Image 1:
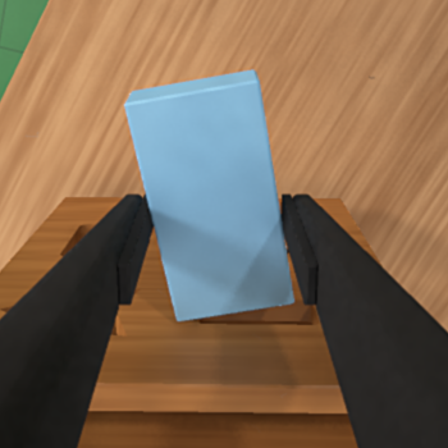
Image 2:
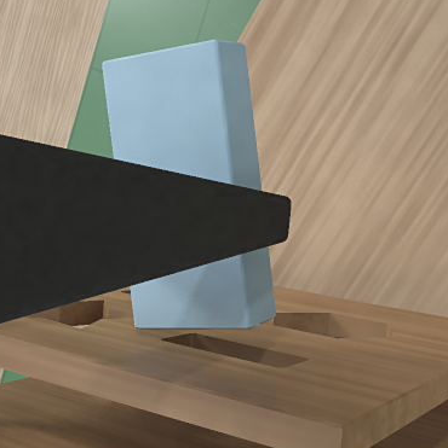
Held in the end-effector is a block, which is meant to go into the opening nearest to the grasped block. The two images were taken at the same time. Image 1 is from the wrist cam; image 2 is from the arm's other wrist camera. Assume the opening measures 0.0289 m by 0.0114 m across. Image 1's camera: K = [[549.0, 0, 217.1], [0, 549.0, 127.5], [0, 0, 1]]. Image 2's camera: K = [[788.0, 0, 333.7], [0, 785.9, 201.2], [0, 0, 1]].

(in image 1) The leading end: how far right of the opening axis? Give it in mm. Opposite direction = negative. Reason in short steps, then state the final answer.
Leading end at [234, 300], opening at [257, 311]
Gap along the axis ≈ 4.5 mm
Pushed straight in, it lands at [234, 317]
Its miss has a component of 22.3 px left
Scale that way ≈ 4.13 px/mm
Offset = 22.3 / 4.13 = 5.4 mm
=> -5.4

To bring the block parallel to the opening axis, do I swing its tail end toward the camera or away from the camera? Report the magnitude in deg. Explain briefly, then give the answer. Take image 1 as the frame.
If it were straight, the block would be seen about 61° from end-on
It's seen about 54° from end-on
Its tail end leans 61 - 54 = 7° toward the camera, so its leading end points away from the camera
=> away, 7°

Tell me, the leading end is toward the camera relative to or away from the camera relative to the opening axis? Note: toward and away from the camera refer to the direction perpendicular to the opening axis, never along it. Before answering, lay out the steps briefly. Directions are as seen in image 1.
Image 1: leading end at [234, 300], opening at [257, 311]
Image 2: leading end at [205, 323], opening at [233, 349]
Let g be the gap along the axis, d the offset away from image 1's camera, and s the offset to the right in image 1
s ≈ -5.4 mm
In image 1 it looks 2.3 mm out along the axis: 0.87 g + 0.5 d + 0.01 s = 2.3
In image 2 it looks -6.2 mm across the axis (right is positive): 0.58 d + 0.82 s = -6.2
Solving: g = 4.5 mm, d = -3.1 mm
=> toward

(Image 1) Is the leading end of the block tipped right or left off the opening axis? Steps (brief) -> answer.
Leading end at [234, 300]
50 mm back along its center line: [195, 102]
If it were straight, that would be at [236, 92]
The difference has a component of 39.3 px left
At about 4.65 px/mm, that's 39.3 / 4.65 = 8.5 mm
Its tail end leans asin(8.5 / 50) = 10° that way, so its leading end points right
=> right
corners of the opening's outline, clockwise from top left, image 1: [199, 299], [312, 300], [319, 325], [197, 323]
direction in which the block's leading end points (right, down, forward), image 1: [0.18, 0.93, 0.32]
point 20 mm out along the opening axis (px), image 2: [244, 249]
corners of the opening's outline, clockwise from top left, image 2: [158, 339], [192, 332], [311, 359], [281, 368]
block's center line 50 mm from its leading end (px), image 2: [174, 71]
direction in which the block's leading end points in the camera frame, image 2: [0.11, 0.99, 0.06]
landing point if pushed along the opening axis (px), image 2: [202, 346]
